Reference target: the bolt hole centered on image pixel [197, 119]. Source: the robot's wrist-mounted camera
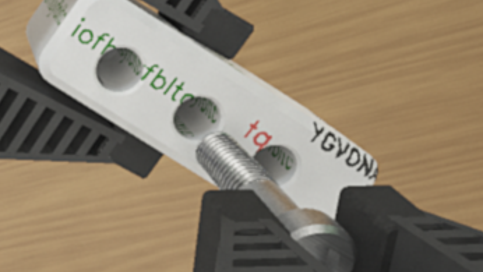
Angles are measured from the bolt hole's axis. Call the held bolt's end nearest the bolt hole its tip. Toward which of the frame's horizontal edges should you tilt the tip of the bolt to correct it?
Toward the bottom edge

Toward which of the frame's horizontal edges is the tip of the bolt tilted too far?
Toward the top edge

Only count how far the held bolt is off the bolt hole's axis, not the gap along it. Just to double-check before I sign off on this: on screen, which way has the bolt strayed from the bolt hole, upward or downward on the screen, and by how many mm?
Downward, 7.1 mm

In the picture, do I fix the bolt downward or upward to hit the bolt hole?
Fix it upward in the picture.

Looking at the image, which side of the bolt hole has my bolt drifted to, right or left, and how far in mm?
Right, 4.6 mm

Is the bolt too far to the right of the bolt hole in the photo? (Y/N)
Y

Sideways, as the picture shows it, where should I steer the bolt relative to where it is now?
Further left

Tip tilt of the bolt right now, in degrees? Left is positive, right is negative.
+4°

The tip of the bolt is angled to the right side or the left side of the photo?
It is angled to the left side.
